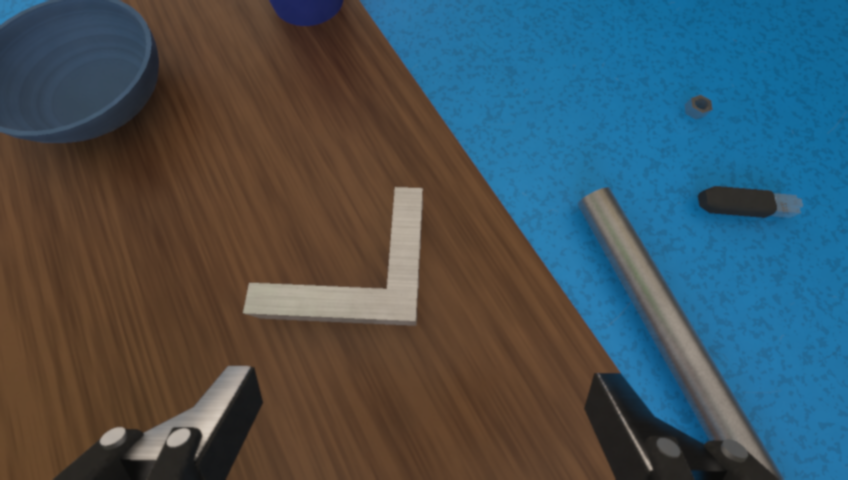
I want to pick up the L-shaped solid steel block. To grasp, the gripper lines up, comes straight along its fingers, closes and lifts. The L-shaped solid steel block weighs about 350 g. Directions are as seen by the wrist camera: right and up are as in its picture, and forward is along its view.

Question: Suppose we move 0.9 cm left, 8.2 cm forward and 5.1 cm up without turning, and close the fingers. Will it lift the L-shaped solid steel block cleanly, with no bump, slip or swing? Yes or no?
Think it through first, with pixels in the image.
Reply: Open fingertips: (311, 225) and (501, 228)
Their height above the table: 2.5 cm
Way in: clear.
The fingers overlap it by 0.1 cm from their tips.
They meet a corner or a slope.
That's too steep for friction to hold.
Answer: No

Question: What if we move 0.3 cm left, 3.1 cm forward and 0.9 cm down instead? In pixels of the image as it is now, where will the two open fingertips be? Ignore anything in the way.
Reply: (286, 377) and (544, 382)

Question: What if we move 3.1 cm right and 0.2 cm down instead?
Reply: (362, 391) and (691, 397)

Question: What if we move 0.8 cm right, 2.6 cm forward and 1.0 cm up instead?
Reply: (311, 331) and (578, 336)

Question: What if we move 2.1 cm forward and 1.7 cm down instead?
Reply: (285, 409) and (562, 414)

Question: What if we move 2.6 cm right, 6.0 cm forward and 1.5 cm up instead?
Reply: (373, 302) and (587, 306)
